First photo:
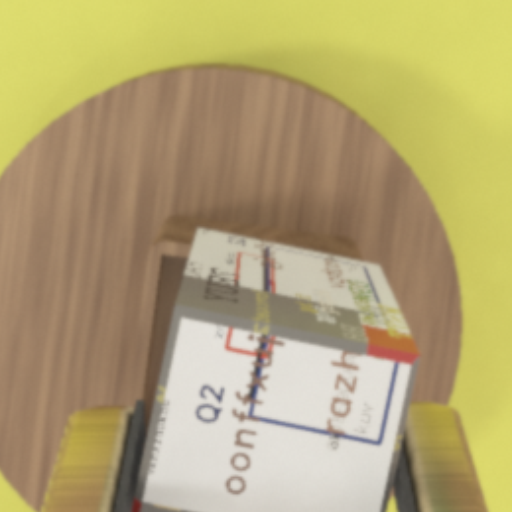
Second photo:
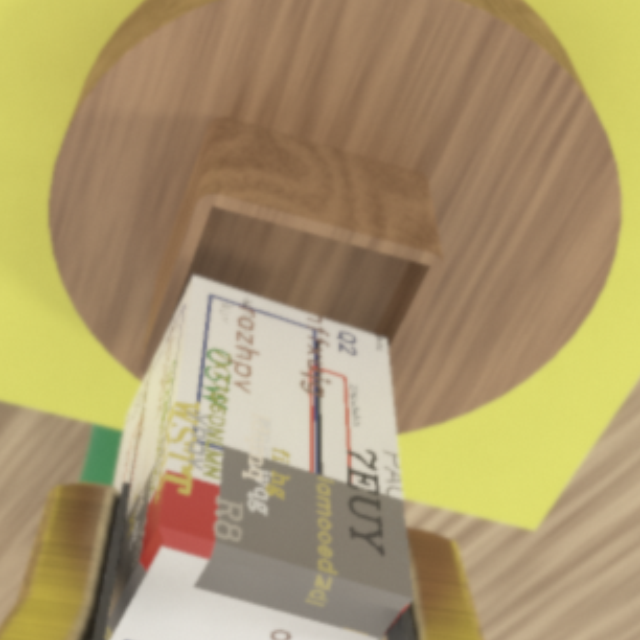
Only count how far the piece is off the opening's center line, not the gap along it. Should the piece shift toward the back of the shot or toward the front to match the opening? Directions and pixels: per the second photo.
Toward the front

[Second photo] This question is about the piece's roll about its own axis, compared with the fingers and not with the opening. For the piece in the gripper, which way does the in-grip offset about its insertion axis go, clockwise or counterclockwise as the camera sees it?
clockwise

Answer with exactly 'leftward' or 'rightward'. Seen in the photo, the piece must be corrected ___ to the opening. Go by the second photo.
rightward

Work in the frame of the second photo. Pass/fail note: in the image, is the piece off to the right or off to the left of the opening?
Off to the left

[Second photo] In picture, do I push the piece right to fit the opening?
Yes

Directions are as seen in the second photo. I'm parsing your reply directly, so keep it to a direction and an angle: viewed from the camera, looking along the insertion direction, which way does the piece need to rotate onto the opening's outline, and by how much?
counterclockwise 4.4°

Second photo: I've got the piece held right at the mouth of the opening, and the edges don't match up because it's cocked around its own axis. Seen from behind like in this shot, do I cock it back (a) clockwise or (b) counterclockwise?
b
